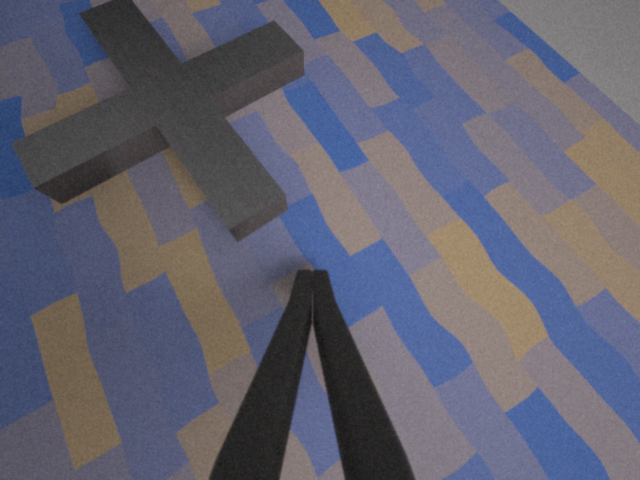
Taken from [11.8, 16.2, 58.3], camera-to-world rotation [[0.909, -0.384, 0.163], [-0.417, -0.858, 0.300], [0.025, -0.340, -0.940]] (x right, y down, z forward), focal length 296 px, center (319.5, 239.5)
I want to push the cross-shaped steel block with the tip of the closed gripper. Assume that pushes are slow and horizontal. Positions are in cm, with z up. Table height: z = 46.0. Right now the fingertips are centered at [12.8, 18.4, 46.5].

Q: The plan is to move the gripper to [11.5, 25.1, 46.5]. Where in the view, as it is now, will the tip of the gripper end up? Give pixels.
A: [225, 163]

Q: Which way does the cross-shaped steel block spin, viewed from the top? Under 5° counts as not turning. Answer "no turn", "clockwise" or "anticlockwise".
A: no turn
